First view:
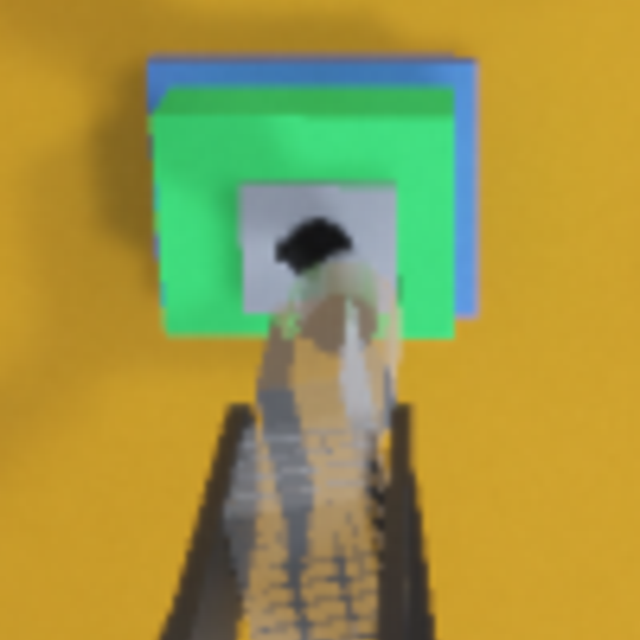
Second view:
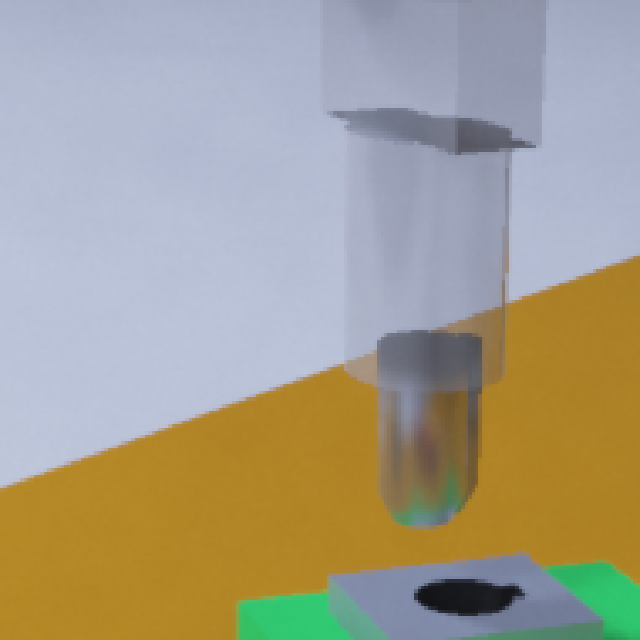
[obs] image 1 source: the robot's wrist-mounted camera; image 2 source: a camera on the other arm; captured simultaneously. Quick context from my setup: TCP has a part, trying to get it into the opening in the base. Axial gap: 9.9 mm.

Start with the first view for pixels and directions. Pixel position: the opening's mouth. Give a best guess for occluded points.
(319, 251)

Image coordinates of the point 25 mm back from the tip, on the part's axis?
(339, 342)

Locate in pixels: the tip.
(349, 274)

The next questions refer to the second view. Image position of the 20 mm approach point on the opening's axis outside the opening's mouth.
(471, 424)

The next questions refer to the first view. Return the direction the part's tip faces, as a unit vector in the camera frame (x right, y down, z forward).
[-0.01, -0.36, 0.93]

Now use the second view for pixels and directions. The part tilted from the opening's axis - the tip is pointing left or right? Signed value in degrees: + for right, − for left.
1

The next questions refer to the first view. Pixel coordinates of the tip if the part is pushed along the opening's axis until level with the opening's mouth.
(353, 251)

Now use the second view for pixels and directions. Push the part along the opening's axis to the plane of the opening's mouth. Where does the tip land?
(418, 602)

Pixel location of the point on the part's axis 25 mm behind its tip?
(424, 289)

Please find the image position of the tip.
(421, 517)

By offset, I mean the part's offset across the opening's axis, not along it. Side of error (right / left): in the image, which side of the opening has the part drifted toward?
Left

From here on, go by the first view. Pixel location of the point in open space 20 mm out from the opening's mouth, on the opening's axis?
(307, 298)

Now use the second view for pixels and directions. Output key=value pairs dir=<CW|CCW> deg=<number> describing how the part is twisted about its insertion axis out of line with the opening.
dir=CCW deg=9

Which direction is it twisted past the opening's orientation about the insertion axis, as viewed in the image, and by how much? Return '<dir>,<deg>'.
counterclockwise,9

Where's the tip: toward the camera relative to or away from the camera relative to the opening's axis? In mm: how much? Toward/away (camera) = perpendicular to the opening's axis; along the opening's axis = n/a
2.1 mm toward

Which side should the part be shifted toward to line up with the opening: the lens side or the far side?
the far side

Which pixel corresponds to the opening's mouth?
(464, 597)

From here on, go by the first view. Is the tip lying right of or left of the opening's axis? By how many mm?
5.3 mm right
